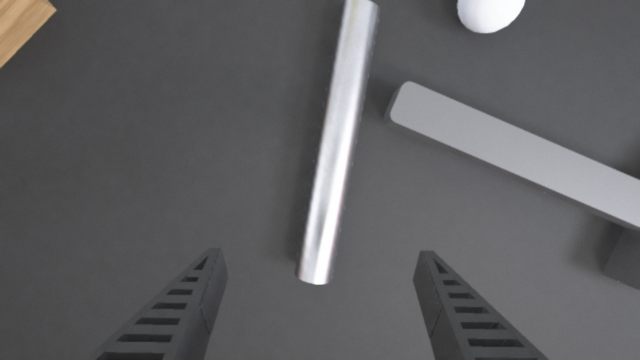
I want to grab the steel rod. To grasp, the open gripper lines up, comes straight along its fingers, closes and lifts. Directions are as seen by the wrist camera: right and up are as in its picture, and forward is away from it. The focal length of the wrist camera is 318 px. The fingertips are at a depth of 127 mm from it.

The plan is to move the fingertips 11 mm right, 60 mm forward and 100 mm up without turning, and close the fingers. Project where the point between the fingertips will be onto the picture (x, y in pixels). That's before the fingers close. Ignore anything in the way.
(338, 66)

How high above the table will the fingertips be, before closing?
39 mm

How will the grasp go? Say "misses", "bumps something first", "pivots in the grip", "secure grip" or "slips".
misses
